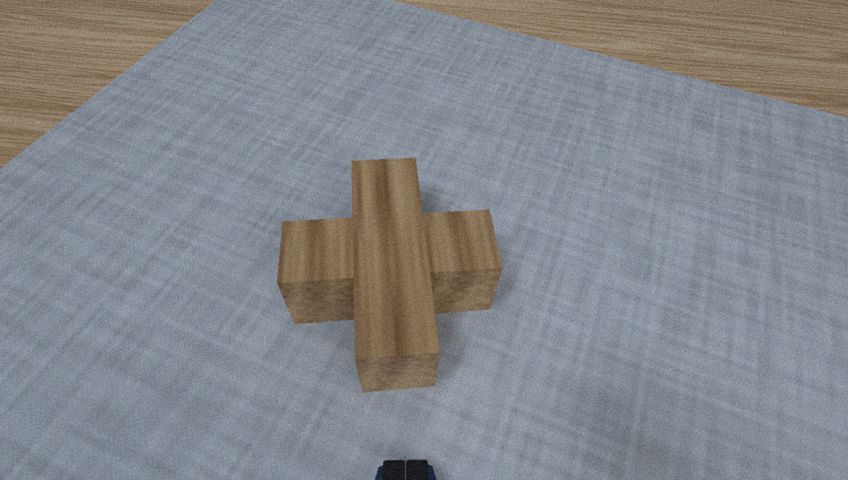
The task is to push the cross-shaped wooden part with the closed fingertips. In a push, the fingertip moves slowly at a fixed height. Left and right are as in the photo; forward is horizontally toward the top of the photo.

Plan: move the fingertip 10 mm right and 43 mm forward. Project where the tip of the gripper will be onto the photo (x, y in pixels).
[439, 332]

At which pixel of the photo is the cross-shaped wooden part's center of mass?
[390, 267]

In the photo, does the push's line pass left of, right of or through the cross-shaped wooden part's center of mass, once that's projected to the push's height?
Right of it

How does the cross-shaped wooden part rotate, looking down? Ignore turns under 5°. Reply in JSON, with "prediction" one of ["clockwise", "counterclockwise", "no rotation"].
{"prediction": "counterclockwise"}
